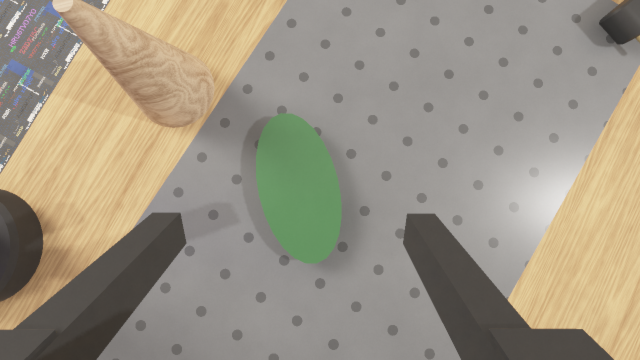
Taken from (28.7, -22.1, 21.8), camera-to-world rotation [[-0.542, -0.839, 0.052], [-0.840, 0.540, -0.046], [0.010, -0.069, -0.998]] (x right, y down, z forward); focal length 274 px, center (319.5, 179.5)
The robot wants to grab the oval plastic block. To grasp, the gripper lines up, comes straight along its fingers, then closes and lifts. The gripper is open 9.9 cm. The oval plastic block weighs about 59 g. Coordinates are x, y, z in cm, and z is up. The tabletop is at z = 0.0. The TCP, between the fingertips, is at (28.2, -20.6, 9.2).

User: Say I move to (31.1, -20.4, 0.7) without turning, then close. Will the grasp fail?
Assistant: No

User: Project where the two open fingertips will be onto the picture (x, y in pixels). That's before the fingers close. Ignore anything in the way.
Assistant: (216, 184) and (345, 185)

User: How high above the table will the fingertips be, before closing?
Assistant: 0.7 cm

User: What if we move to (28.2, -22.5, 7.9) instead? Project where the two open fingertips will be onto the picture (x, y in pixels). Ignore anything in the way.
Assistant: (230, 203) and (426, 204)

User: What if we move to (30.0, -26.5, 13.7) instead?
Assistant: (250, 84) and (574, 86)

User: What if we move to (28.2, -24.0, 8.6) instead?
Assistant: (253, 186) and (458, 187)

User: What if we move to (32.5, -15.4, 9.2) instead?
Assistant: (35, 209) and (256, 210)

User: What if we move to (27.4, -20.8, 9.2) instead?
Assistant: (199, 239) and (419, 240)

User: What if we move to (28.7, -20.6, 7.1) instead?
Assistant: (199, 215) and (386, 215)

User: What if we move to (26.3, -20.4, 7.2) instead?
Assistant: (219, 256) and (408, 256)

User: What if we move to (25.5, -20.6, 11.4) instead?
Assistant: (195, 295) and (463, 295)
